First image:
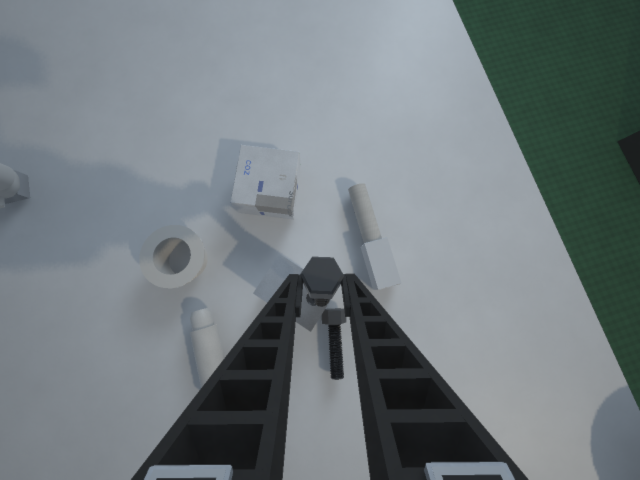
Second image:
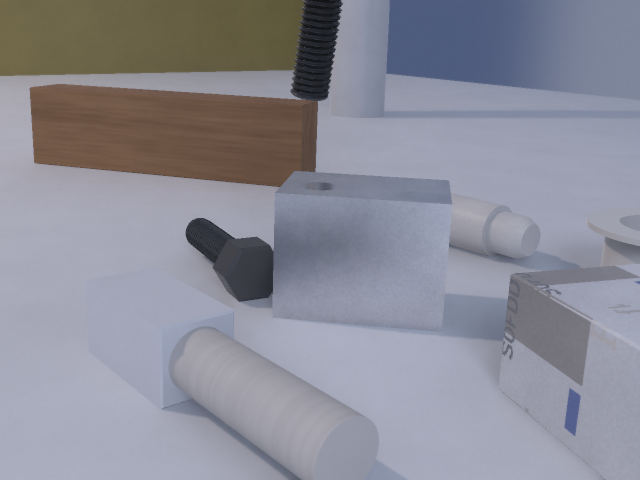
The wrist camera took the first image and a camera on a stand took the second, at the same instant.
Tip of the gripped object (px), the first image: (321, 298)
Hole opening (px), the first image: (314, 297)
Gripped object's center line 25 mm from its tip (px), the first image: (321, 289)
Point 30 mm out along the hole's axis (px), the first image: (314, 299)
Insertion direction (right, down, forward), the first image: [-0.02, 0.18, 0.98]
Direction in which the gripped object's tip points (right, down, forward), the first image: [-0.01, 0.40, 0.92]
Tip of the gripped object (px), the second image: (309, 95)
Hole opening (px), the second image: (319, 186)
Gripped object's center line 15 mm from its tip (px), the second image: (316, 46)
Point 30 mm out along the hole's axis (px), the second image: (322, 90)
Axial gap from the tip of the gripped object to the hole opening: 29 mm
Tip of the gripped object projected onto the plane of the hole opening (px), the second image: (306, 187)
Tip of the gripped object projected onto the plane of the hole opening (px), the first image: (320, 297)
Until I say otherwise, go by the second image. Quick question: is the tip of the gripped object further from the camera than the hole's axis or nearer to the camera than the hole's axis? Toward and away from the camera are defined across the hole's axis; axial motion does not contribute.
Nearer
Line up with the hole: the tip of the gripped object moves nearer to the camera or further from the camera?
Further
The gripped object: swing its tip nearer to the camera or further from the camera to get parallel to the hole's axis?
Nearer
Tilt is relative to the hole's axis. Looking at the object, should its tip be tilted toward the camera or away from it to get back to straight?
toward
